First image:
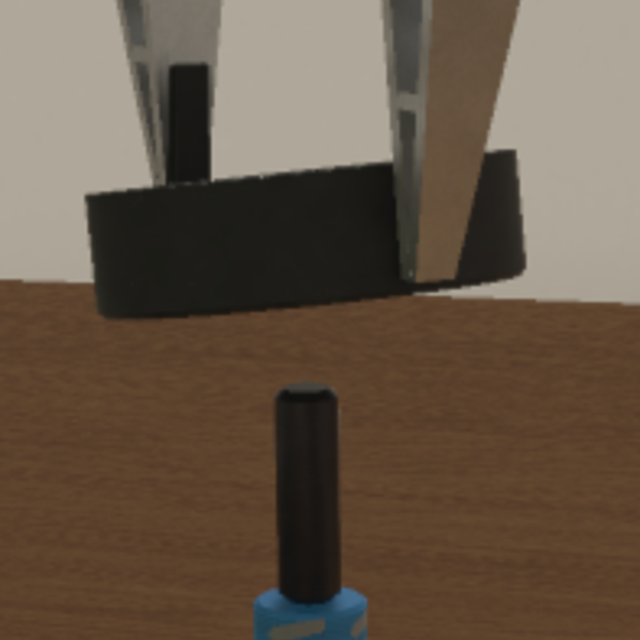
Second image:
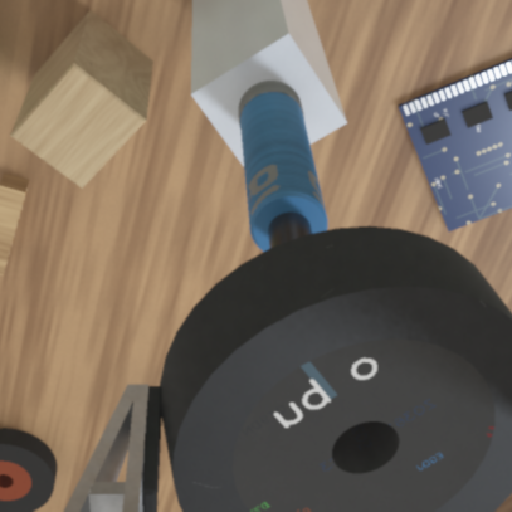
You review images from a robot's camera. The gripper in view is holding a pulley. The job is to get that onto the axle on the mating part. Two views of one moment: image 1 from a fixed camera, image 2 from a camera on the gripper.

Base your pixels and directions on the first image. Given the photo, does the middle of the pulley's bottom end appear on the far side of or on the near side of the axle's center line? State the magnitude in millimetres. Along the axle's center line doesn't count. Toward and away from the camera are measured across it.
4.5 mm to the far side
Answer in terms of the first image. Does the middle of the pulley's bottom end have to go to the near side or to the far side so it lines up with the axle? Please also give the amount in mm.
4.5 mm to the near side
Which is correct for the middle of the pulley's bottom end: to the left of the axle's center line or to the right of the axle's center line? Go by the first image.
right
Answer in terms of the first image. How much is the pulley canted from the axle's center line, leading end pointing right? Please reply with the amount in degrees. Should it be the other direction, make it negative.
+5
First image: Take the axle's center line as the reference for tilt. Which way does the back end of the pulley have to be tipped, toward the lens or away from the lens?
Toward the lens
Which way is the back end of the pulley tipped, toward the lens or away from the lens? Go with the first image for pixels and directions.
Away from the lens
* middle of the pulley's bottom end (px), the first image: (311, 296)
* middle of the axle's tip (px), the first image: (306, 387)
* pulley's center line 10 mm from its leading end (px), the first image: (303, 209)
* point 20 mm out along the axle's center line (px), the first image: (303, 214)
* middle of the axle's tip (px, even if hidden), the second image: (303, 316)
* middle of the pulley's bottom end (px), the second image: (333, 375)
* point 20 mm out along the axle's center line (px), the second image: (318, 408)
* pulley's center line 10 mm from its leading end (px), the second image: (355, 424)
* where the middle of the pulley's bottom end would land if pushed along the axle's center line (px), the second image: (325, 332)
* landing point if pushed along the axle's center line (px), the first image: (313, 378)
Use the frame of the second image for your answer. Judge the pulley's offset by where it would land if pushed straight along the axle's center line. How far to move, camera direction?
3.6 mm toward the camera.
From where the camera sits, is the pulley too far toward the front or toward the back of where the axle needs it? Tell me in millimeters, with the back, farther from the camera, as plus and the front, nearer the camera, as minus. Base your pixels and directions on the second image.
+3.6 mm
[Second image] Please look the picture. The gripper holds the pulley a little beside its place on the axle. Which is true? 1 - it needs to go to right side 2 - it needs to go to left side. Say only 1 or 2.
2
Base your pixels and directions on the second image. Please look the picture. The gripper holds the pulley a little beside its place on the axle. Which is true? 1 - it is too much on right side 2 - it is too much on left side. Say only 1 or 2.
1
